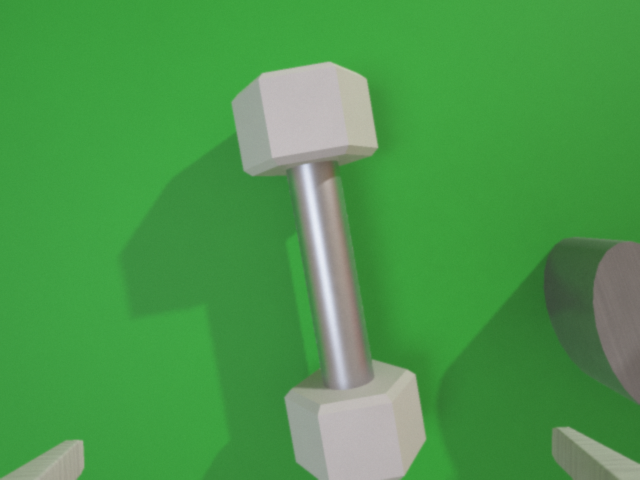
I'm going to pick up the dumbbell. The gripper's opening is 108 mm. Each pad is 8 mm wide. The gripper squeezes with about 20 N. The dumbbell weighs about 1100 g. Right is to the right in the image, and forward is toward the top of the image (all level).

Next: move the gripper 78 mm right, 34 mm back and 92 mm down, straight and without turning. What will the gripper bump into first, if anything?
The dumbbell

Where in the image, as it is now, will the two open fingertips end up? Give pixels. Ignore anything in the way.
[372, 423] and [623, 417]
